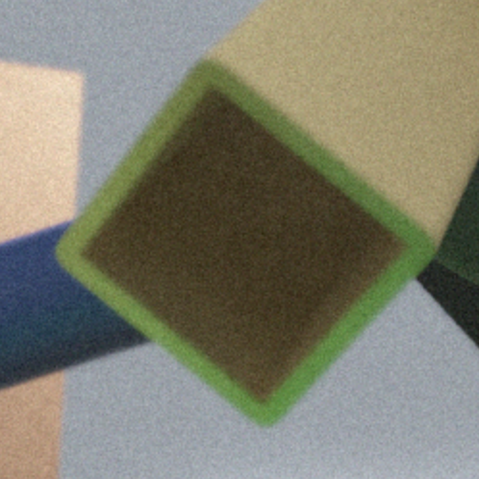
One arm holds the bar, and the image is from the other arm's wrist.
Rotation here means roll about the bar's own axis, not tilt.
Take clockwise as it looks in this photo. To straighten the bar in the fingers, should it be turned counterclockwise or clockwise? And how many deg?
counterclockwise, 7°
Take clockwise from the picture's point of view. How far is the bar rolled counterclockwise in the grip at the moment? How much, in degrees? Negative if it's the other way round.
-7
